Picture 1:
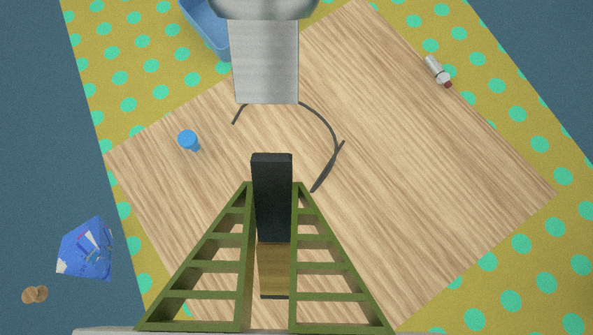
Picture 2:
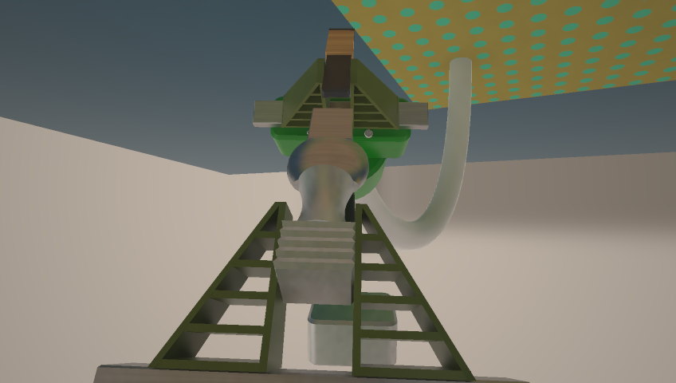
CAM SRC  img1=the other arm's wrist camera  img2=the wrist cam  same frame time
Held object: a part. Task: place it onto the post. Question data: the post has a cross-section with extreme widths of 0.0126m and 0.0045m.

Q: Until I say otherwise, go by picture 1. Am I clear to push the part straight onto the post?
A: Yes. It's lined up and straight, so slide it straight on.
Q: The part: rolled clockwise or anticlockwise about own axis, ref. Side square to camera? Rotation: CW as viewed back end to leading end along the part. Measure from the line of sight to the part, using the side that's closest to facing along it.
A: clockwise
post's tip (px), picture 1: (271, 154)
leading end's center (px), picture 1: (268, 98)
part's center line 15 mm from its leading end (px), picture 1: (265, 41)
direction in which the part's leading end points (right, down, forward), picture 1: [0.00, 0.82, 0.57]
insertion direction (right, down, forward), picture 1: [0.00, 0.82, 0.57]
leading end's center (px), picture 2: (333, 116)
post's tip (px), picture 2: (335, 94)
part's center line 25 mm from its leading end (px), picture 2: (329, 154)
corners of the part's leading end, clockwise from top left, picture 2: (312, 107), (353, 108), (353, 125), (313, 125)
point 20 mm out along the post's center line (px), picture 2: (332, 119)
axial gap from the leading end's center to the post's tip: 18.4 mm
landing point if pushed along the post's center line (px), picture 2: (335, 94)
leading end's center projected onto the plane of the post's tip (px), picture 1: (271, 154)
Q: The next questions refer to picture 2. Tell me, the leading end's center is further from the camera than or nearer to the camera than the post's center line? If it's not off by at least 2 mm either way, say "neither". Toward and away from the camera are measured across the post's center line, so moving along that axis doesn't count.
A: neither
